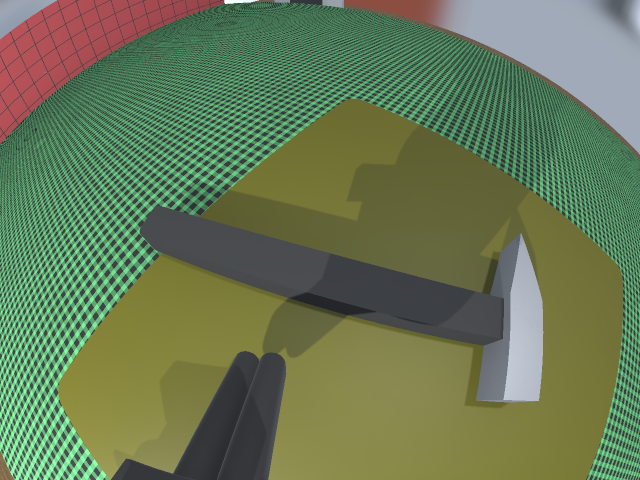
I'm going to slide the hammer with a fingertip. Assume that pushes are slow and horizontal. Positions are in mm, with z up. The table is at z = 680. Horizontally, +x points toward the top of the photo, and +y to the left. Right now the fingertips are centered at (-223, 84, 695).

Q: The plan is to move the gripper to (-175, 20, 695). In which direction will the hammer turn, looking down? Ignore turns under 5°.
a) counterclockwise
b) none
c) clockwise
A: c

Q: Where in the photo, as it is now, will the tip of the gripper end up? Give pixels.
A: (378, 282)

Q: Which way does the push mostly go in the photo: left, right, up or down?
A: right

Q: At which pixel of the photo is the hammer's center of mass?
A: (493, 326)

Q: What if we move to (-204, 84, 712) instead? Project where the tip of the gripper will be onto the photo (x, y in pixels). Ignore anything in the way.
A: (255, 326)
